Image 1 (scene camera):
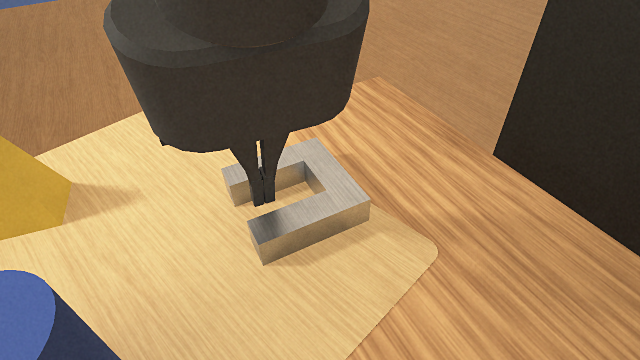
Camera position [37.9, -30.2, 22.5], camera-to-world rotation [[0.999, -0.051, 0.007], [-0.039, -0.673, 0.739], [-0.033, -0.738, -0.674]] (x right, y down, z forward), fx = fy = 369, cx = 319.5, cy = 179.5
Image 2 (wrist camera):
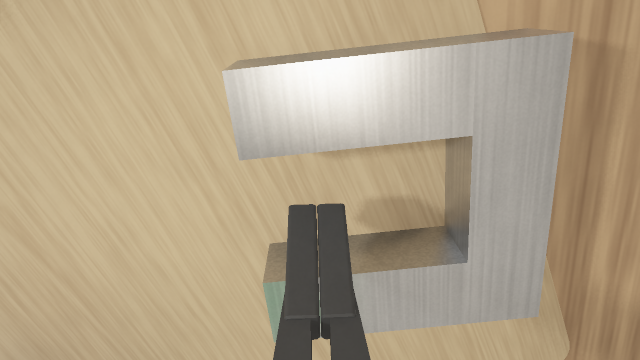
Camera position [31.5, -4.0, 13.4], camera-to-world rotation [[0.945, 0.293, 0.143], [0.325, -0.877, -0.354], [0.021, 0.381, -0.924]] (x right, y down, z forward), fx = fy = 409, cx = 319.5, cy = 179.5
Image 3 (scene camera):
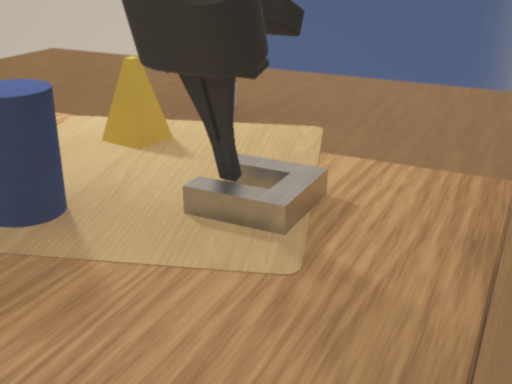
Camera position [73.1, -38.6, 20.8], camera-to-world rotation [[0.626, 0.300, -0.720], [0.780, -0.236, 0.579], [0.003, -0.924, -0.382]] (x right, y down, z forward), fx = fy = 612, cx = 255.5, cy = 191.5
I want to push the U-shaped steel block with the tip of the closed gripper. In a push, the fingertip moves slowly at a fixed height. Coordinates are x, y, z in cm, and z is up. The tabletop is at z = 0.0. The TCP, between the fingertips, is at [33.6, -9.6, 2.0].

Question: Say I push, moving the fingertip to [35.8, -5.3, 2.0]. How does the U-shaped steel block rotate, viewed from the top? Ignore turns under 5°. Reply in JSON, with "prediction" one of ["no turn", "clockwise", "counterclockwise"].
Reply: {"prediction": "clockwise"}

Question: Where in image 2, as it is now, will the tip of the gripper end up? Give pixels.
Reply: [437, 110]
